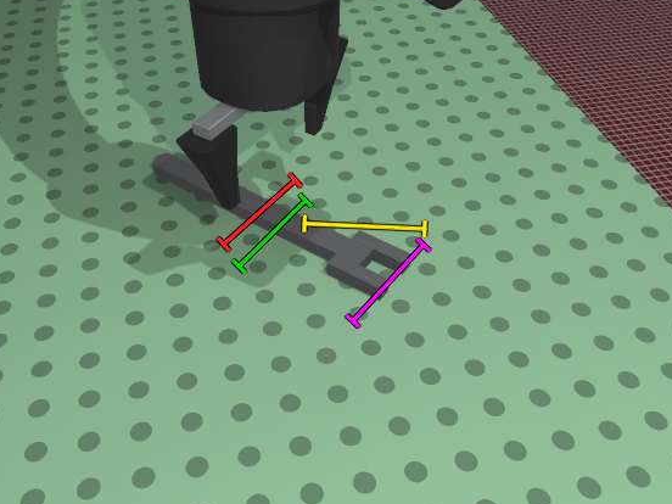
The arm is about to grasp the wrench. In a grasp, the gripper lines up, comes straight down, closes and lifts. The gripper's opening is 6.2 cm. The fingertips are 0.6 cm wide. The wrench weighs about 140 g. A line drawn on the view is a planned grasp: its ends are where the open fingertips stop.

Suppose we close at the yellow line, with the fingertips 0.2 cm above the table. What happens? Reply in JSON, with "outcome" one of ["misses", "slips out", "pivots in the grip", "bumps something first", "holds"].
{"outcome": "bumps something first"}
